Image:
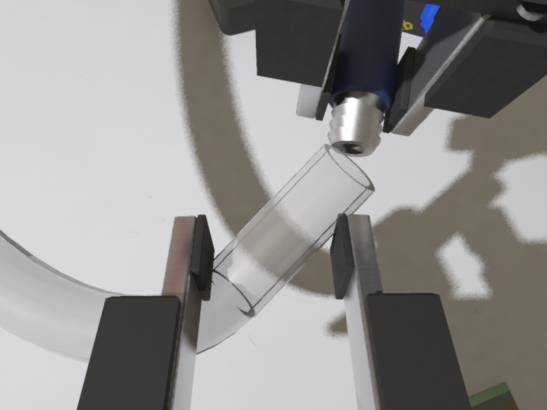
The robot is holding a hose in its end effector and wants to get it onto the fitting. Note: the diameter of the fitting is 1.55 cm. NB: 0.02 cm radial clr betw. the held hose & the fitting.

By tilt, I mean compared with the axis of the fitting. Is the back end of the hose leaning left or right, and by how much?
Left, 34°
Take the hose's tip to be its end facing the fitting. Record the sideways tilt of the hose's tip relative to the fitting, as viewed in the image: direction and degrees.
Right, 34°
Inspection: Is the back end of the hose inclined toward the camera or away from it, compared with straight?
The back end is inclined 6° away from the camera.
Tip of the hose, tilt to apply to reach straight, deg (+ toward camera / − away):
-6°
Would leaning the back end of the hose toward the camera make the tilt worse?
No
